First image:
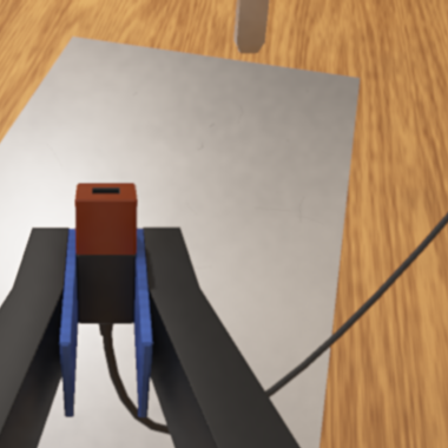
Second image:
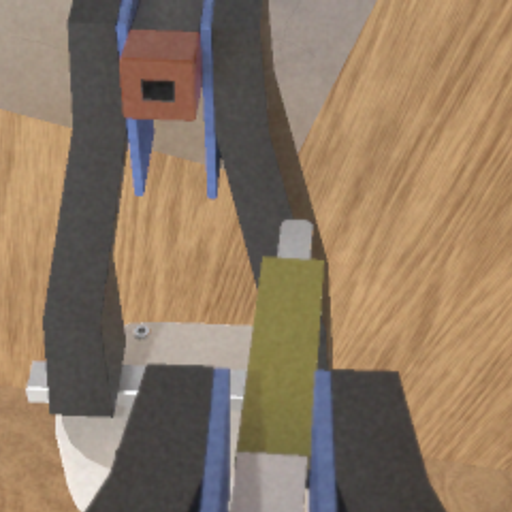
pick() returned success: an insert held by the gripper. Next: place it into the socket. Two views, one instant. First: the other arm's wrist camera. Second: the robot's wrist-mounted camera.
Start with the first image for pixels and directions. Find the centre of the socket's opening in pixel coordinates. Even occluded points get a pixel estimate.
[106, 190]
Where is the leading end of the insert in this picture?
[248, 52]
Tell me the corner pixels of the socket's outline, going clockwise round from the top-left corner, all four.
[93, 187], [118, 187], [119, 193], [93, 193]
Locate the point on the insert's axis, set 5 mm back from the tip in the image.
[250, 23]
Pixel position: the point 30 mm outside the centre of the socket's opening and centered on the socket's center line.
[106, 44]
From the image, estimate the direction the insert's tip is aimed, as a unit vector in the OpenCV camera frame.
[0.03, 0.84, 0.54]
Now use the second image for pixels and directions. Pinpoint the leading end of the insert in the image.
[297, 224]
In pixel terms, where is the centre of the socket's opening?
[158, 90]
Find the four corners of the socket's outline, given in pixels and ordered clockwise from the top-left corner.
[141, 80], [173, 81], [174, 101], [143, 99]
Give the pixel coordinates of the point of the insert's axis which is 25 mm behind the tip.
[287, 322]
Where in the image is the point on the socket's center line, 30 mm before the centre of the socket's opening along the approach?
[136, 172]
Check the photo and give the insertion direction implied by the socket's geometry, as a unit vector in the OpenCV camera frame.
[0.04, -0.70, 0.71]
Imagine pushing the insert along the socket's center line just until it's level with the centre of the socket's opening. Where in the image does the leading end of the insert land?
[301, 140]
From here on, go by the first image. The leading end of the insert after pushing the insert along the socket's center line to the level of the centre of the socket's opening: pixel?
[232, 204]
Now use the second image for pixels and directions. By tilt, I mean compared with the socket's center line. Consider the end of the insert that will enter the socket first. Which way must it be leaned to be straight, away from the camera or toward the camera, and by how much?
Away from the camera, 5°
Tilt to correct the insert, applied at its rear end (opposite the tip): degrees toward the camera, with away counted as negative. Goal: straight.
5°
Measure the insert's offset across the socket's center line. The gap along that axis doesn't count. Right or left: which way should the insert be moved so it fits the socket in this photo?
left
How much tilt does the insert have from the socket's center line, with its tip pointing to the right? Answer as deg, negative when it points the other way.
1
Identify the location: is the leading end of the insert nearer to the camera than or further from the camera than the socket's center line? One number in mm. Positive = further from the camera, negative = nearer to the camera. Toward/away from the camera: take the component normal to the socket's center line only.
4.3
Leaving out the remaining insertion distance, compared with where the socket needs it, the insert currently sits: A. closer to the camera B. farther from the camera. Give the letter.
B
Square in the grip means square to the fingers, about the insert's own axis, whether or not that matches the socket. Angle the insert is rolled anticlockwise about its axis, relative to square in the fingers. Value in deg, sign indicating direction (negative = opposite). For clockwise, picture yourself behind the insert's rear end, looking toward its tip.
0
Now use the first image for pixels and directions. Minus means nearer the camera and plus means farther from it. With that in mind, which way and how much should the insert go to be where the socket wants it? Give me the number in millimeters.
+5.5 mm
